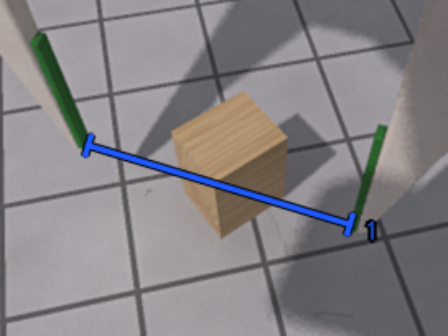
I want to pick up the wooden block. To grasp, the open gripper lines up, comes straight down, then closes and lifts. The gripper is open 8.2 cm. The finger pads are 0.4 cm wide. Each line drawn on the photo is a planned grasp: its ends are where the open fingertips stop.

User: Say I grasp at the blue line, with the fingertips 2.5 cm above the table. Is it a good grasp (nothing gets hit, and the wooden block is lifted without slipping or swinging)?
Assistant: No
